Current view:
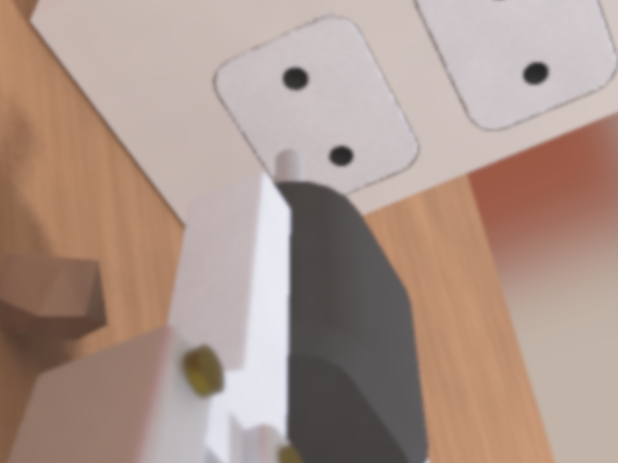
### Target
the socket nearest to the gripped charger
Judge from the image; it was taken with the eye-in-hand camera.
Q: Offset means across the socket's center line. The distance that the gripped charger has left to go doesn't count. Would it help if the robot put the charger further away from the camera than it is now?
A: Yes
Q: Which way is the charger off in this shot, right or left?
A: It's off to the left.
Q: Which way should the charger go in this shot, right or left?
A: It should go right.
